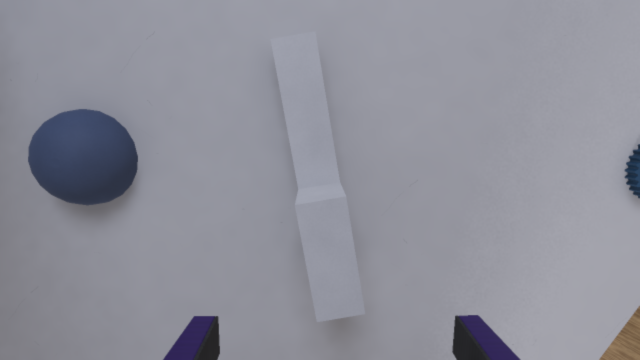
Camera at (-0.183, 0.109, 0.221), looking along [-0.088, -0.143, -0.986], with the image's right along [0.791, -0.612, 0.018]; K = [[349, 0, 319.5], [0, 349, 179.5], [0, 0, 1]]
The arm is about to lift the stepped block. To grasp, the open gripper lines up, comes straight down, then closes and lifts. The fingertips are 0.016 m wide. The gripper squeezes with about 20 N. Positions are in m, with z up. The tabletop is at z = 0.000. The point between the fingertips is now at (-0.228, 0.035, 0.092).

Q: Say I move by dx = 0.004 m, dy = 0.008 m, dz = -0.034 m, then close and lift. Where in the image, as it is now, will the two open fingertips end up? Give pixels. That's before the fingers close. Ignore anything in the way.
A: (234, 276) and (424, 276)

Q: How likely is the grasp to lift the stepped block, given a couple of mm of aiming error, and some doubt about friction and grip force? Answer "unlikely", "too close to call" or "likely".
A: too close to call
